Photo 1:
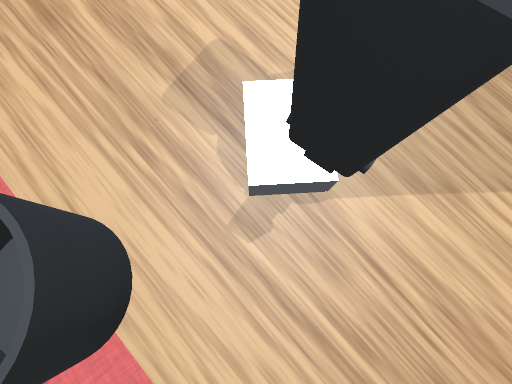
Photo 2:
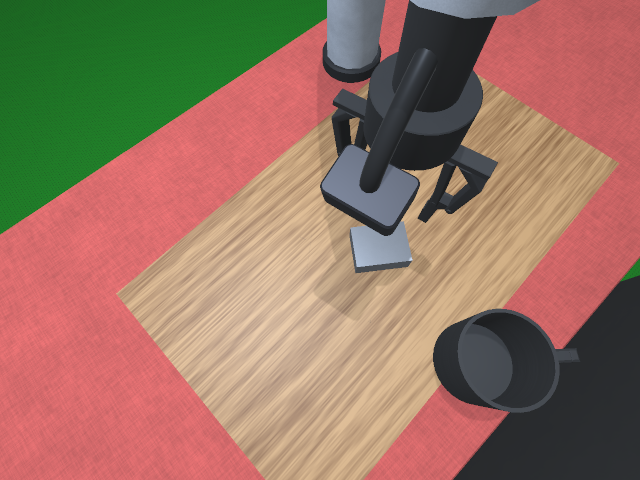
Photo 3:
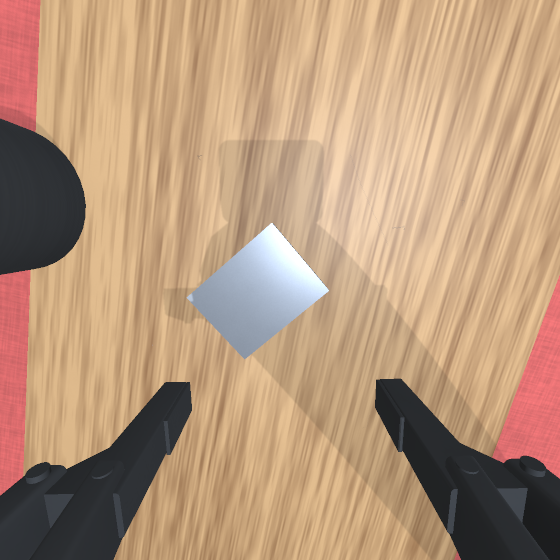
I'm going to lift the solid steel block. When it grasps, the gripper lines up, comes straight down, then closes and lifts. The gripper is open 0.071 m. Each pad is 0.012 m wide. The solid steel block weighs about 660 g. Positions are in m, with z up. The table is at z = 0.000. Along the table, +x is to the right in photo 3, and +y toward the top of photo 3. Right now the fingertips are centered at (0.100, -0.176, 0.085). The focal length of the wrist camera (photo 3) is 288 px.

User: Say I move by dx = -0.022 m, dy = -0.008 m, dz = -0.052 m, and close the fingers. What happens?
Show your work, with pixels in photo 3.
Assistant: Open fingertips: (181, 356) and (306, 354)
Their height above the table: 0.033 m
Way in: clear.
Between the pads: nothing. They close 0.007 m short of it.
Answer: The fingers miss it, and close on air.
